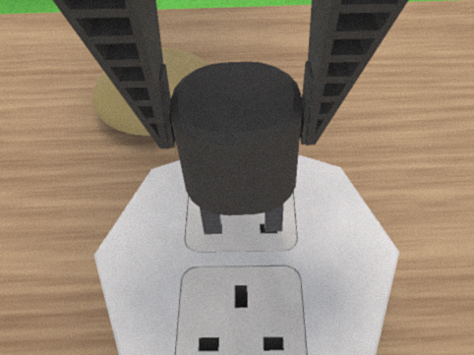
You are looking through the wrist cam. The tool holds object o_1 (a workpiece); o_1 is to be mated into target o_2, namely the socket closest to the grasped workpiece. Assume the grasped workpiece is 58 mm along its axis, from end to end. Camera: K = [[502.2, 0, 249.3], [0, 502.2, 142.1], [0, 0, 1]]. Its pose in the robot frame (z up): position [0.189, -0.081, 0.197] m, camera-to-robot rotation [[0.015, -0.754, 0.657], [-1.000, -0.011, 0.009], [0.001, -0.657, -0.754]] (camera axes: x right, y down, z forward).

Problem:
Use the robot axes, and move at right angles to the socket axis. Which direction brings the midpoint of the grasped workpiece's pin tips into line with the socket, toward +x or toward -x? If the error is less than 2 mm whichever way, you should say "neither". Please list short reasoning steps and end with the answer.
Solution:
Move to the right ≈ -0.6 mm, along [0.04, -1.00, 0.00]
Move away from the viewer ≈ 9.4 mm, along [1.00, 0.04, 0.00]
x: -0.6 × 0.04 + 9.4 × 1.0 = 9.4 mm
Final answer: +x
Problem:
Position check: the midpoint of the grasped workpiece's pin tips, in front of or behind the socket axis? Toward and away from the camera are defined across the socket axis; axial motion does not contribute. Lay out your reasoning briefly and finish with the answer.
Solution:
Tip at (242, 207), socket at (241, 208)
Gap along the axis ≈ 15.4 mm
Pushed straight in, it lands at (242, 228)
Its miss has a component of 19.8 px toward the viewer
Scale that way ≈ 2.1 px/mm
Offset = 19.8 / 2.1 = 9.4 mm
Final answer: in front
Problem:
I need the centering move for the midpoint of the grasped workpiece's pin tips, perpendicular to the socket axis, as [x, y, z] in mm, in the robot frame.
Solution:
[9.4, 1.0, 0.0]
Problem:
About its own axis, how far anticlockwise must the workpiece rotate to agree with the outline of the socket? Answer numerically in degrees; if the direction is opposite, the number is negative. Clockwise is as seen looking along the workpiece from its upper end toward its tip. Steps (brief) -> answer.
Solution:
Across its tip, its midline runs from (205, 208) to (280, 205)
Matched to the socket, that would run from (205, 207) to (280, 206)
So it's rolled about 1° anticlockwise
Final answer: -1
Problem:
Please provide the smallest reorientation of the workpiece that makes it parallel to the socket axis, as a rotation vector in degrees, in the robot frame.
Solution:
[1, 0, 0]
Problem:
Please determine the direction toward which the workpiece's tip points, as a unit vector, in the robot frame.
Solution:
[0.00, -0.02, -1.00]
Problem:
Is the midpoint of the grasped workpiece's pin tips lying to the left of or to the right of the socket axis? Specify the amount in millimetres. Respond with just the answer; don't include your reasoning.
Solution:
right, 0.6 mm
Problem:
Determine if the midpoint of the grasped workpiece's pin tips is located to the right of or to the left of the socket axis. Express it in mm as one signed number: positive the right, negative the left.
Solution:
+0.6
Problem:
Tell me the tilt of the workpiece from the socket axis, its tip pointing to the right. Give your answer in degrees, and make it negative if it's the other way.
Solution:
+1
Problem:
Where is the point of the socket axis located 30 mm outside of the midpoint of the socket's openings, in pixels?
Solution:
(240, 163)
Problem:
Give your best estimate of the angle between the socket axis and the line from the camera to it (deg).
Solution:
34°
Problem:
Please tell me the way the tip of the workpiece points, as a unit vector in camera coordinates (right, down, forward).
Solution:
[0.02, 0.66, 0.76]
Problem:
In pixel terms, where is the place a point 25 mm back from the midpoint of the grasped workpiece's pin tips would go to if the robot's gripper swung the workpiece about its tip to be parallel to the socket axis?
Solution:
(241, 165)
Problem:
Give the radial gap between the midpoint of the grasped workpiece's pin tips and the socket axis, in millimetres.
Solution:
9.4 mm
